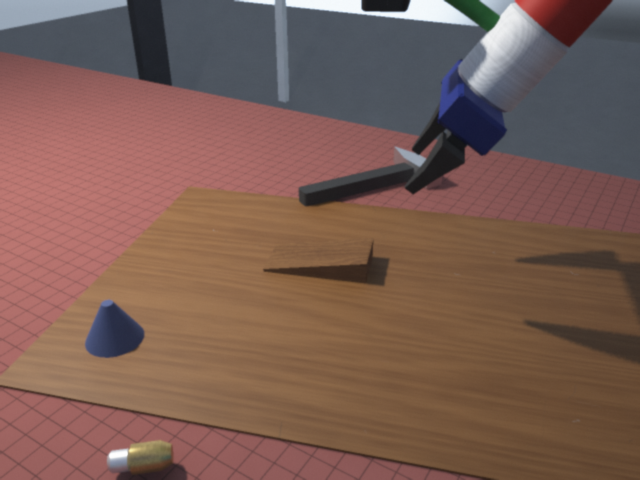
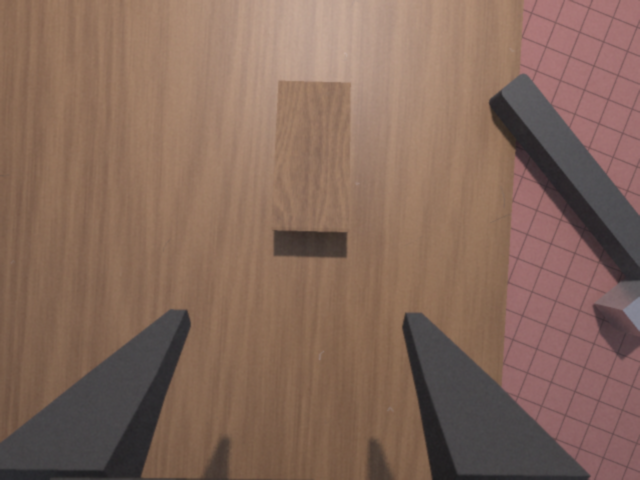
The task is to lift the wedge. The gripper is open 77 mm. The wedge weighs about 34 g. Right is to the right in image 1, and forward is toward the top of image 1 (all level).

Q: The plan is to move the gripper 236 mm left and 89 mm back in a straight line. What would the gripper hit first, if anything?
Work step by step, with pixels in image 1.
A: Path of the gripper's tip: (411, 170) to (100, 221)
Height above the table: 107 mm to 107 mm
Nothing is in the way.
Answer: Nothing
